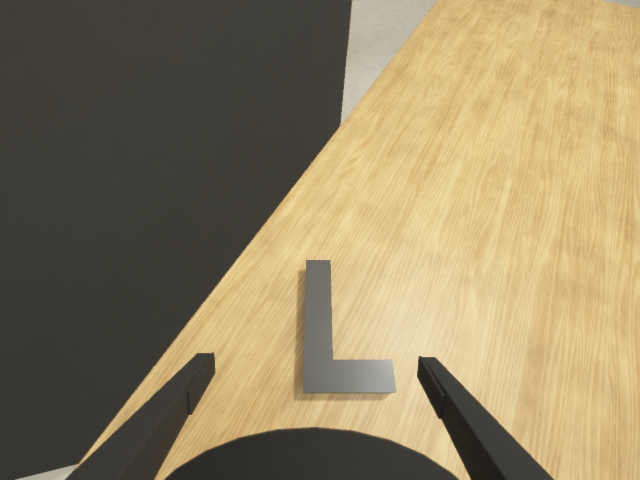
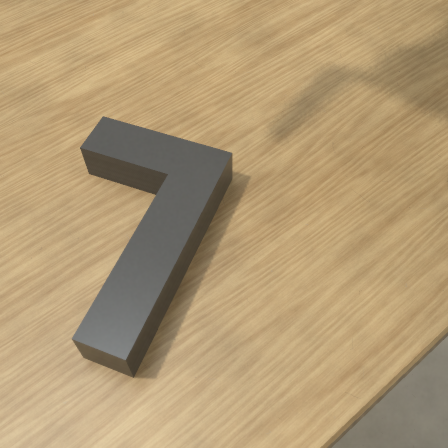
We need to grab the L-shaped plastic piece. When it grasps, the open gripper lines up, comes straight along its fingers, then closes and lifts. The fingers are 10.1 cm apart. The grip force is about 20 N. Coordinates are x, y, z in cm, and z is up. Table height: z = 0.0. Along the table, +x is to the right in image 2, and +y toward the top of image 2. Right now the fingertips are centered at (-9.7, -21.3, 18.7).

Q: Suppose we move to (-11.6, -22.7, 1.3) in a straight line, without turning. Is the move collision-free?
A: No
